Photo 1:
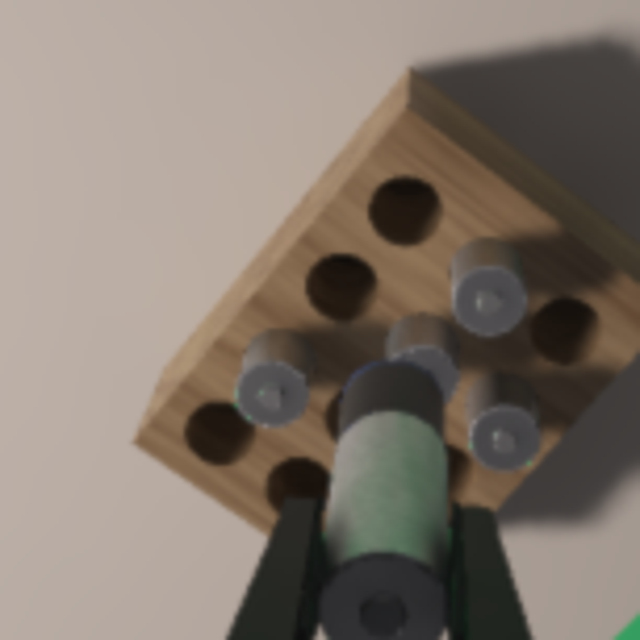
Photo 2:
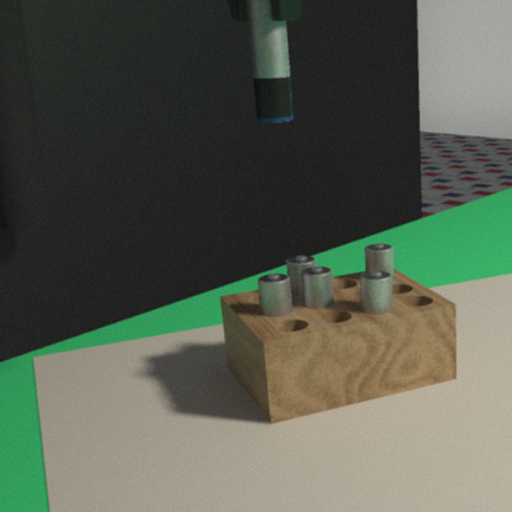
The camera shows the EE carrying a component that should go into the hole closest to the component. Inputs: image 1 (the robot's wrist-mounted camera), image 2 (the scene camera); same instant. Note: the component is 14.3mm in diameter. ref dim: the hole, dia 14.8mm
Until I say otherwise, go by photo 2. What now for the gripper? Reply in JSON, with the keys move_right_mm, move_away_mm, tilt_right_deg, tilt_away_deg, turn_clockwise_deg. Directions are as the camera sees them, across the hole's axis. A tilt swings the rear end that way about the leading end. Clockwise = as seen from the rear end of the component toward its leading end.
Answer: {"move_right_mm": 0.0, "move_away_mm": 0.0, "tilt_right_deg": 0, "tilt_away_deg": 0, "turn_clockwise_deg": 0}
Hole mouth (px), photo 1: [405, 211]
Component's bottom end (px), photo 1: [393, 404]
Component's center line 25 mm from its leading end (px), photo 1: [389, 494]
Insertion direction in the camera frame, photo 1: [0.00, -0.27, 0.96]
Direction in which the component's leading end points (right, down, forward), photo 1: [-0.01, -0.27, 0.96]
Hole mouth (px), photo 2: [291, 325]
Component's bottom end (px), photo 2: [275, 120]
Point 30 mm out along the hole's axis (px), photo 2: [286, 259]
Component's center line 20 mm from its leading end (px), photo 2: [270, 68]
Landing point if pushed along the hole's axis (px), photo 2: [291, 325]
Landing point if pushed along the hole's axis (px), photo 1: [405, 211]
